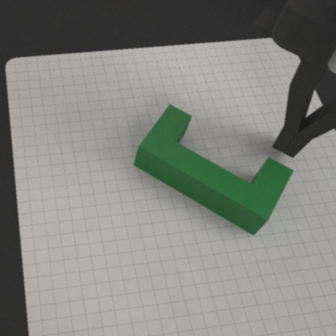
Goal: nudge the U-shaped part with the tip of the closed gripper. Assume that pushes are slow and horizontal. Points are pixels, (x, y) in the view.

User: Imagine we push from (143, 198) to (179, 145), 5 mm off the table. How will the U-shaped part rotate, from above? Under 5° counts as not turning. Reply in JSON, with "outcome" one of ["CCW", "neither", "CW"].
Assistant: {"outcome": "CW"}
